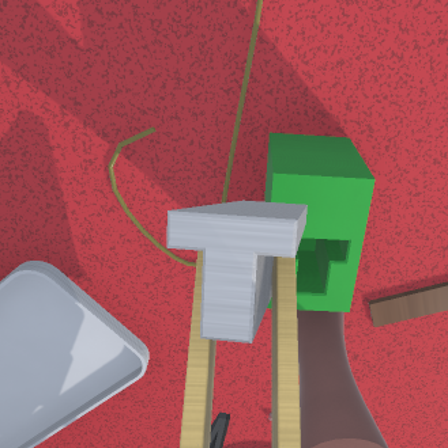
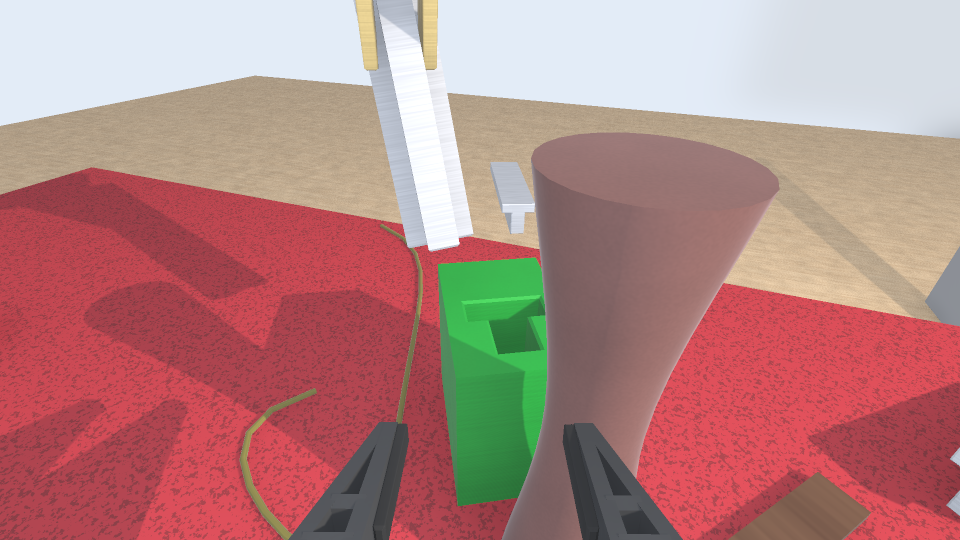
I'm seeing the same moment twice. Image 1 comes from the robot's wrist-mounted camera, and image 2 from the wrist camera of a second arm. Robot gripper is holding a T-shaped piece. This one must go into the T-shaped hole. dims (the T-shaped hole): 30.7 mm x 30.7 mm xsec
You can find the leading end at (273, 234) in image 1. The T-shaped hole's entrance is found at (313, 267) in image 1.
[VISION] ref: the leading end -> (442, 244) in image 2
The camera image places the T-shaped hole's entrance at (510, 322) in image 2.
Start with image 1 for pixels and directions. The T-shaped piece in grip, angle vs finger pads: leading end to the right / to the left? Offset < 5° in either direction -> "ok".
right
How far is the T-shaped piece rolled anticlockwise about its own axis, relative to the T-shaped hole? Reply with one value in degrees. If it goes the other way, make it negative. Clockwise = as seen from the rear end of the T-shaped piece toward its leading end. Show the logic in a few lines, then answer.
Across its leading end, its midline runs from (243, 232) to (303, 236)
Matched to the T-shaped hole, that would run from (243, 231) to (303, 237)
So it's rolled about 1° anticlockwise
Answer: +1
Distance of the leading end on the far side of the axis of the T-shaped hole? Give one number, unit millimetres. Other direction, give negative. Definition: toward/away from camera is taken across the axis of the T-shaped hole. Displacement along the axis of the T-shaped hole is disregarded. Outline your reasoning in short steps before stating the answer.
Image 1: leading end at (273, 234), T-shaped hole at (313, 267)
Image 2: leading end at (442, 244), T-shaped hole at (510, 322)
Let g be the gap along the axis, d the offset away from image 1's camera, and s the offset to the right in image 1
s ≈ -15.8 mm
In image 1 it looks -17.2 mm out along the axis: 0.5 g + 0.86 d + 0.06 s = -17.2
In image 2 it looks 28.6 mm out along the axis: 0.79 g - 0.54 d + 0.28 s = 28.6
Solving: g = 20.7 mm, d = -30.9 mm
Answer: -30.9
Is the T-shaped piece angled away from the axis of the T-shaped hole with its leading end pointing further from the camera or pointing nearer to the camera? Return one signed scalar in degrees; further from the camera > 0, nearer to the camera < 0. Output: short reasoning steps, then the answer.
Leading end at (273, 234)
50 mm back along its center line: (259, 248)
If it were straight, that would be at (277, 299)
The difference has a component of 47.7 px nearer to the camera
At about 2.61 px/mm, that's 47.7 / 2.61 = 18.3 mm
Its rear end leans asin(18.3 / 50) = 21° that way, so its leading end points further from the camera
Answer: +21
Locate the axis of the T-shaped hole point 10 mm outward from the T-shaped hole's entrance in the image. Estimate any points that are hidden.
(315, 278)
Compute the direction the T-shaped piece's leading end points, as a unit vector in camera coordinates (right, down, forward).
[0.10, -0.20, 0.98]
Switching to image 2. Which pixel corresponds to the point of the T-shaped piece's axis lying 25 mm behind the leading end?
(429, 179)
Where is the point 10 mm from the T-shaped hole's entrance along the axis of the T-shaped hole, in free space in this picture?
(511, 300)
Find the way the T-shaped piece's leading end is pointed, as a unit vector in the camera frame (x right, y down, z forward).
[0.18, 0.96, 0.22]
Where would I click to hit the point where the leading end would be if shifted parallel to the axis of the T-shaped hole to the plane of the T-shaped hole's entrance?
(443, 288)
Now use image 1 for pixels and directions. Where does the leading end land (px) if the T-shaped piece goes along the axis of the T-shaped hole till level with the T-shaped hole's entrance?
(271, 215)
